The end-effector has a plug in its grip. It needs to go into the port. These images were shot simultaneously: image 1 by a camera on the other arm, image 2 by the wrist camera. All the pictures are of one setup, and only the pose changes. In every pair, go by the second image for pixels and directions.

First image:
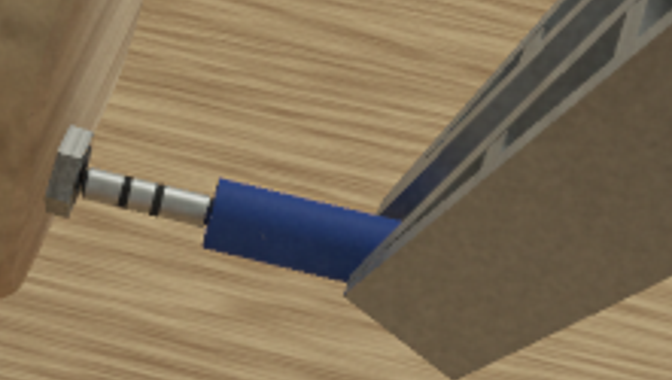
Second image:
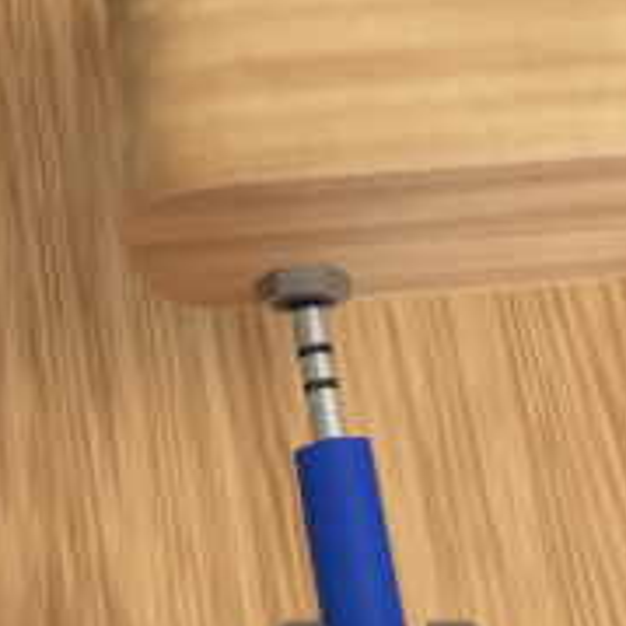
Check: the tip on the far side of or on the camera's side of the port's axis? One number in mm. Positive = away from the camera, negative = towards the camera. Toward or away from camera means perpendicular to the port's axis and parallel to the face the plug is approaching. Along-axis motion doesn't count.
1.0
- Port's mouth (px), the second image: (304, 302)
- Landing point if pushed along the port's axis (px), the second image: (306, 305)
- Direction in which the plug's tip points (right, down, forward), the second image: [-0.17, -0.90, 0.41]

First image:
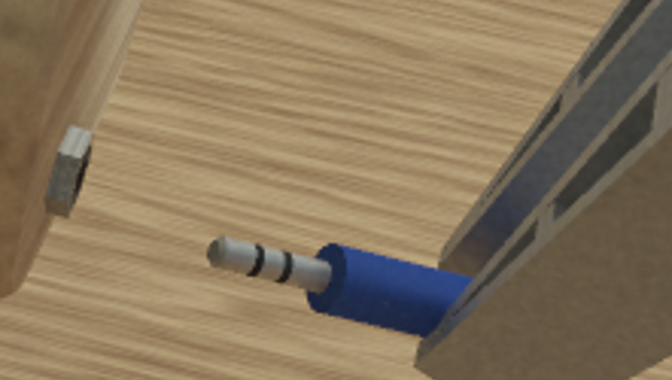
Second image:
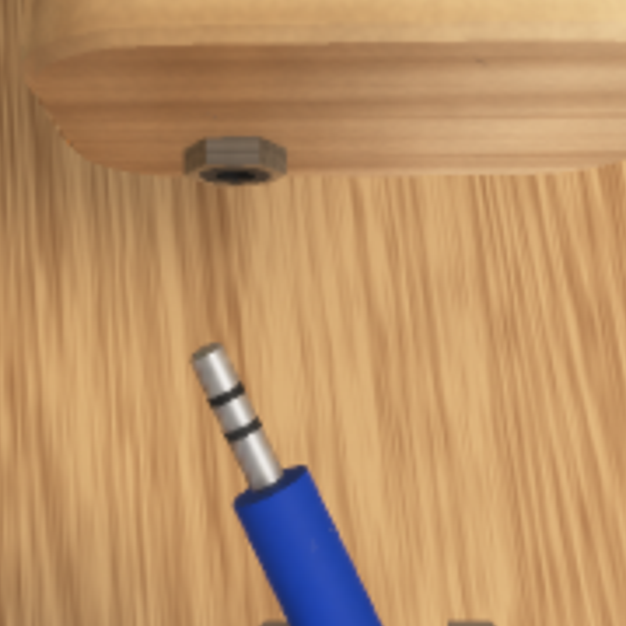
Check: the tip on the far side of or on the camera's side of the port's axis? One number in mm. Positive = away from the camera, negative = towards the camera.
2.2
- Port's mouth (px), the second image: (235, 175)
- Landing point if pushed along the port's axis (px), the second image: (206, 181)
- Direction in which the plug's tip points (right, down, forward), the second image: [-0.43, -0.90, 0.03]

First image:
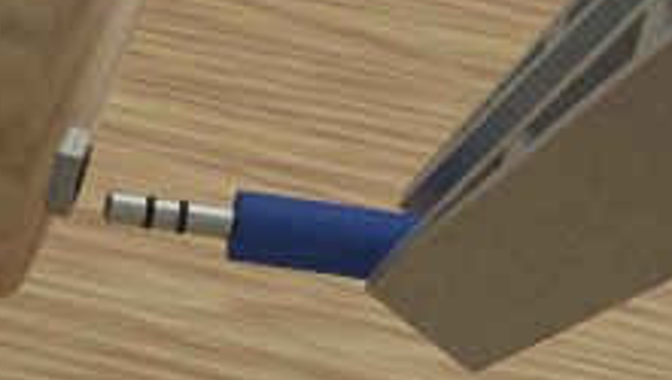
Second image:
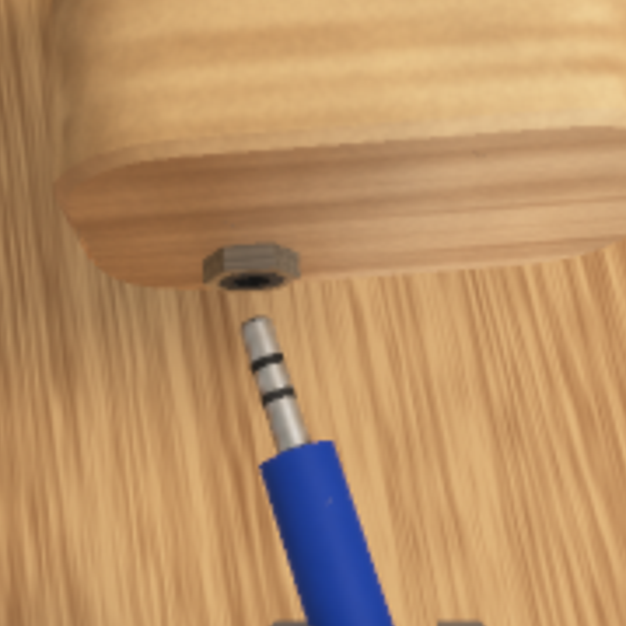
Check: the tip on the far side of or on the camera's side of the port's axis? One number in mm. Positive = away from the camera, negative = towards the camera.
2.9
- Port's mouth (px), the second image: (252, 281)
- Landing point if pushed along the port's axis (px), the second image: (251, 289)
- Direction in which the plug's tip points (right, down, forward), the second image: [-0.31, -0.86, 0.40]

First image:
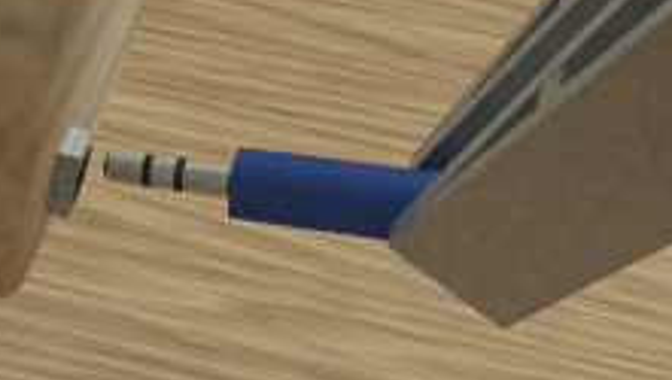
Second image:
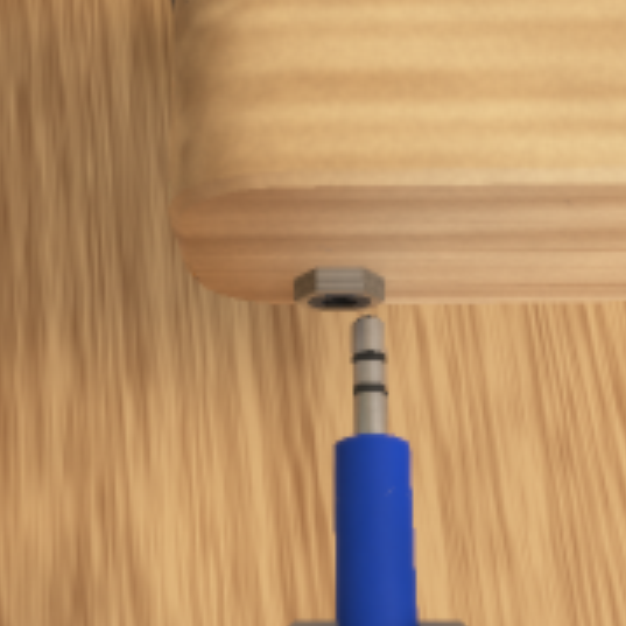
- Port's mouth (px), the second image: (339, 301)
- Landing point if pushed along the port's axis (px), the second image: (367, 301)
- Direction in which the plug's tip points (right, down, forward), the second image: [0.00, -0.81, 0.59]
